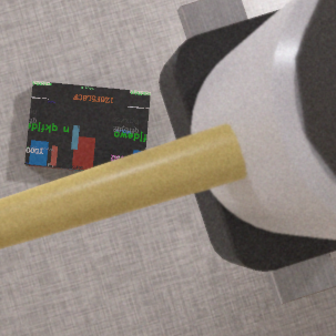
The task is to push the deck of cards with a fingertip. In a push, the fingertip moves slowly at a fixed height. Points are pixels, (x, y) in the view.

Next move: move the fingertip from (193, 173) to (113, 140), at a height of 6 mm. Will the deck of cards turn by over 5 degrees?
No
